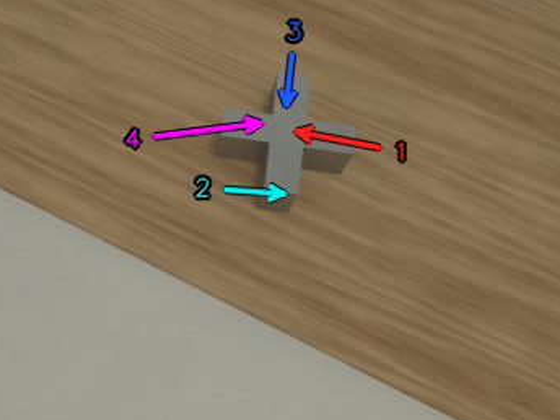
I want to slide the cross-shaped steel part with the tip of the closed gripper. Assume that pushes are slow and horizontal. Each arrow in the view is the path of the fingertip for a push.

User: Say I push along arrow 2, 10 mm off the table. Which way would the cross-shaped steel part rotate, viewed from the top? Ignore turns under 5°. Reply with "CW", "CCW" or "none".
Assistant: CCW
